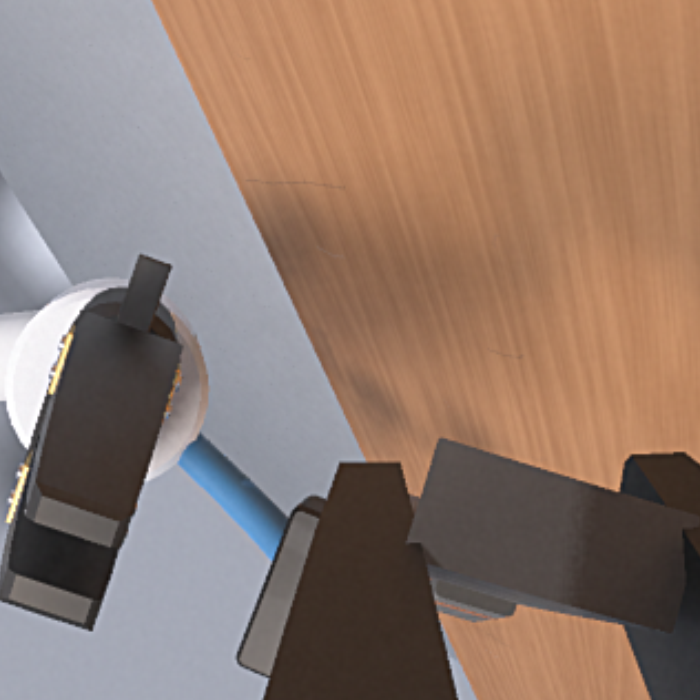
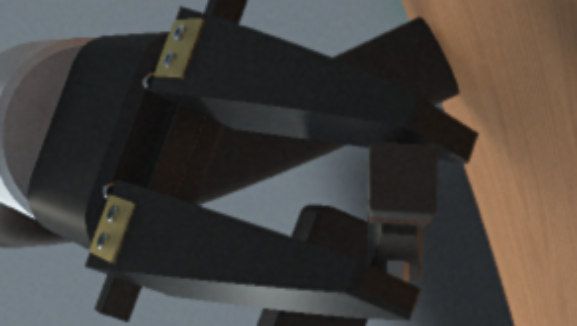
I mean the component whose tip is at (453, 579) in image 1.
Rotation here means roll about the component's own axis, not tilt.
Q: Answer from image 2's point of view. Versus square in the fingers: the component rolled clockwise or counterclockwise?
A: counterclockwise
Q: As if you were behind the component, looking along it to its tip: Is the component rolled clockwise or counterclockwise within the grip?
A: clockwise
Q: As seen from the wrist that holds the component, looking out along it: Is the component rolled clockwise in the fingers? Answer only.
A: yes
